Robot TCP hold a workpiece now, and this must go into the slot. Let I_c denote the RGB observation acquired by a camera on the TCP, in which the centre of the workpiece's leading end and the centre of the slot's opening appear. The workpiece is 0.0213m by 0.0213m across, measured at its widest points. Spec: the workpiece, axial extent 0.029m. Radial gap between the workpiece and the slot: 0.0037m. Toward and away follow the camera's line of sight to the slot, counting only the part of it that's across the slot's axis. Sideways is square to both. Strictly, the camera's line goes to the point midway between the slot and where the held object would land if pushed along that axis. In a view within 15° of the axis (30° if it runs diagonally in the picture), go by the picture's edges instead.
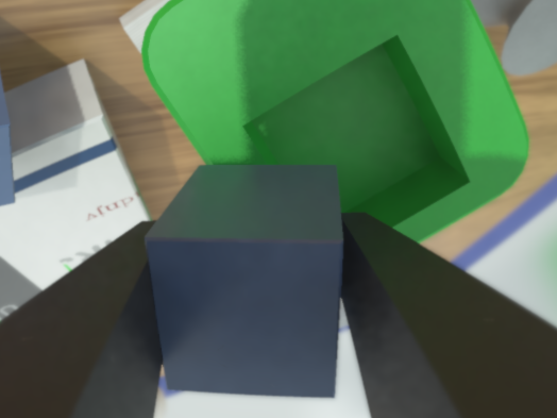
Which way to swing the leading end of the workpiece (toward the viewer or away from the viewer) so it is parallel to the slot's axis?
Toward
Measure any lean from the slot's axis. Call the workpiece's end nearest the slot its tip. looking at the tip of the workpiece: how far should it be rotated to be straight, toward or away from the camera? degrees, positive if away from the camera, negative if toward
-3°
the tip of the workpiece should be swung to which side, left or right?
left
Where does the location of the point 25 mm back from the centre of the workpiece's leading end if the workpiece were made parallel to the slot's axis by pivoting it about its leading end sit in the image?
x=277, y=310
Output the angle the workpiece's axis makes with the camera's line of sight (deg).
23°
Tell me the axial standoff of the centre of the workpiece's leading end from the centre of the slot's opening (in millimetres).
4.4 mm
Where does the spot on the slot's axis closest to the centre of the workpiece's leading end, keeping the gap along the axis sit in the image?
x=369, y=161
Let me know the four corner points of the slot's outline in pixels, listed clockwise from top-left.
x=242, y=126, x=397, y=34, x=470, y=181, x=330, y=262
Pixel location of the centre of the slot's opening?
x=363, y=154
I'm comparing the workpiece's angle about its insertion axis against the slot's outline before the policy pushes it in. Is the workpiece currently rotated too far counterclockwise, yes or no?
No.
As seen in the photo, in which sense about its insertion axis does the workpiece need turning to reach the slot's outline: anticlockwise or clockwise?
anticlockwise
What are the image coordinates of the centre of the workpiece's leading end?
x=268, y=227
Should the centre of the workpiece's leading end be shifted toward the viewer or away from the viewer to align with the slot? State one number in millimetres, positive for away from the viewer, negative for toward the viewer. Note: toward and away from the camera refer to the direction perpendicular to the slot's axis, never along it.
-4.5
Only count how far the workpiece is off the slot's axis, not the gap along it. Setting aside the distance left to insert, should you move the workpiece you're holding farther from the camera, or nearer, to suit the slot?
Nearer
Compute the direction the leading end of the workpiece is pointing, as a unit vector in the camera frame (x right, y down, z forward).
[0.12, -0.40, 0.91]
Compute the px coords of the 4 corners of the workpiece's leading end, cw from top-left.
x=199, y=164, x=336, y=164, x=333, y=287, x=208, y=284
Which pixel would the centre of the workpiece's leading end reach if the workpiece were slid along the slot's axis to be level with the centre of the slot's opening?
x=267, y=217
